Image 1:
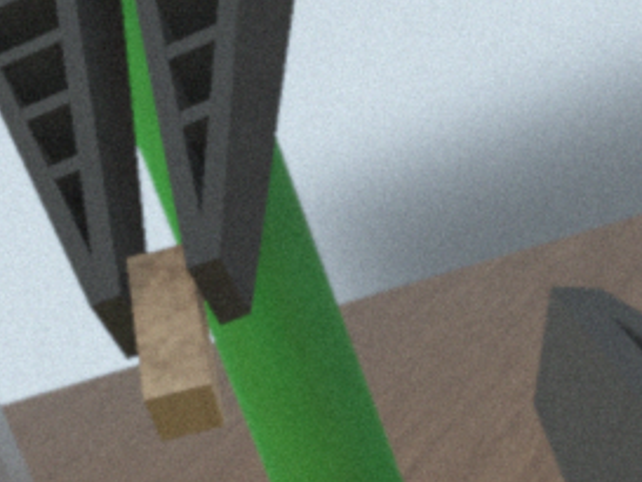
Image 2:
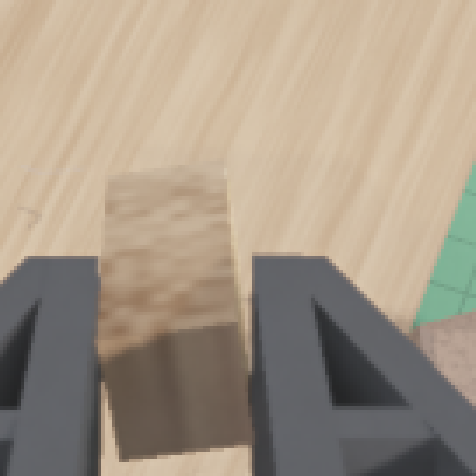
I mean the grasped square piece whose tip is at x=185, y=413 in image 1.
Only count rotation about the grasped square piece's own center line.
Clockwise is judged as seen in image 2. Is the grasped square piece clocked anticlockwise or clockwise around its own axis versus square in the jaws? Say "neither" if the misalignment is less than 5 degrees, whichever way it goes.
Anticlockwise
